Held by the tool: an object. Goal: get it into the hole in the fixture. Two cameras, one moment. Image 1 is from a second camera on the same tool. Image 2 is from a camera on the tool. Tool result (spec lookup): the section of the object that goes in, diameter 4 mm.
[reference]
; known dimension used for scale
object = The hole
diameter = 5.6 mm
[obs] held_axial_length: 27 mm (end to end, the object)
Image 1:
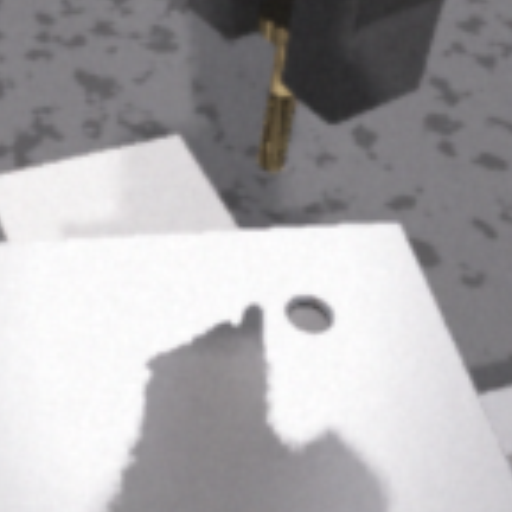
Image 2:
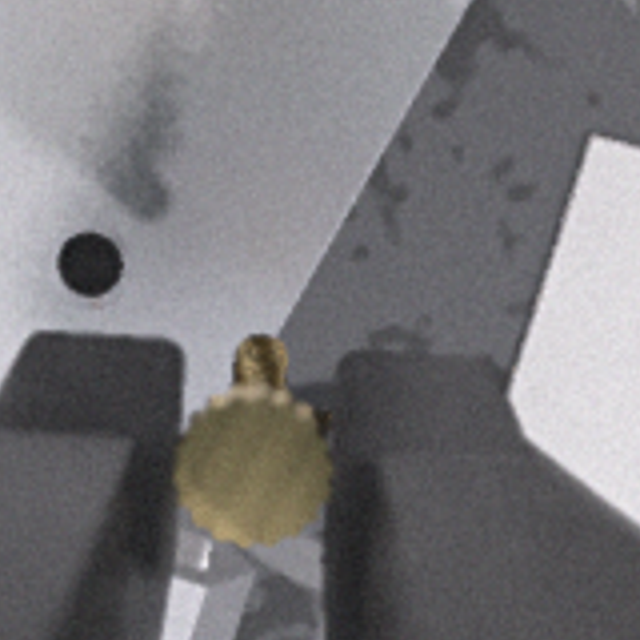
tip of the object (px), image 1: (270, 163)
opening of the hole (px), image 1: (309, 313)
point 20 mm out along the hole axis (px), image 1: (332, 215)
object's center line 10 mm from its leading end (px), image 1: (280, 110)
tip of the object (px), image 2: (260, 357)
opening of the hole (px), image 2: (88, 267)
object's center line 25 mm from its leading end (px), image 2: (253, 464)
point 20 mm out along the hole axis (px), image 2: (58, 325)
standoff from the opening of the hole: 15.9 mm
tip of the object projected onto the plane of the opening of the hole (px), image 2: (263, 308)
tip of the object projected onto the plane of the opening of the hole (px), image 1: (257, 239)
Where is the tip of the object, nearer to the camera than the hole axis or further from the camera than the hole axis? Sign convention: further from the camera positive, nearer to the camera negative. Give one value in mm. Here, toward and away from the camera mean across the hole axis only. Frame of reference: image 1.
11.6
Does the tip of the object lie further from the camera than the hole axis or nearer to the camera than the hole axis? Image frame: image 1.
further
